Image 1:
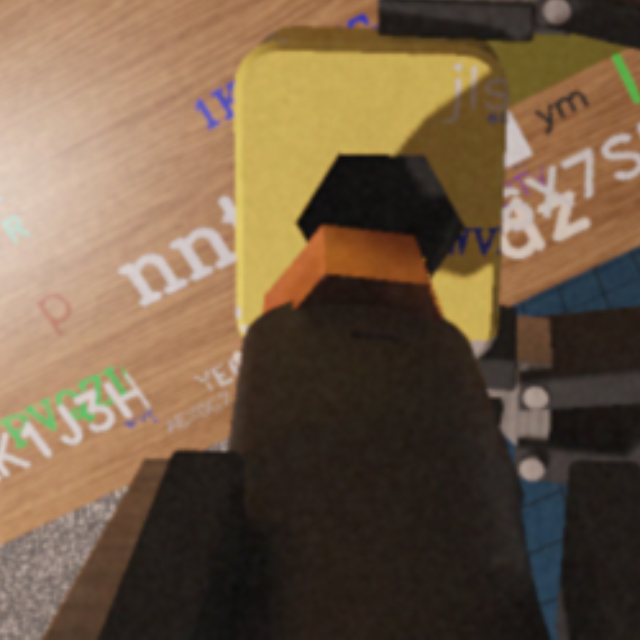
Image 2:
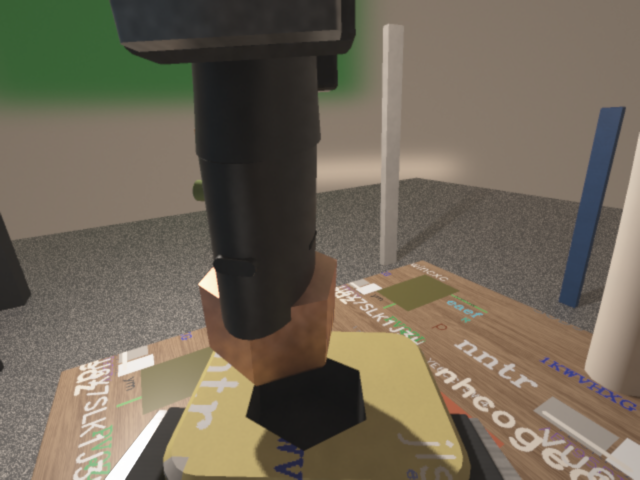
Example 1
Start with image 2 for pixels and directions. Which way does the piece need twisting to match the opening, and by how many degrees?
Counterclockwise, 9°
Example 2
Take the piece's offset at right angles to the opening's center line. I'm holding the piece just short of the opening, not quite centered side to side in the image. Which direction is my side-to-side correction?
Rightward.
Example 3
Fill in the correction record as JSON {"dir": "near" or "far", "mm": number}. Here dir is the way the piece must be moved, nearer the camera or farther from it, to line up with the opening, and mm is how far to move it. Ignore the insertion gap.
{"dir": "near", "mm": 4.1}
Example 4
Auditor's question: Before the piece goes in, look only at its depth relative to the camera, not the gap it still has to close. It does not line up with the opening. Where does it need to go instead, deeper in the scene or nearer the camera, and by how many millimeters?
Nearer the camera, 4.1 mm
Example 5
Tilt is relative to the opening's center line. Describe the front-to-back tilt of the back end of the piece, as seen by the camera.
Leaning toward the camera
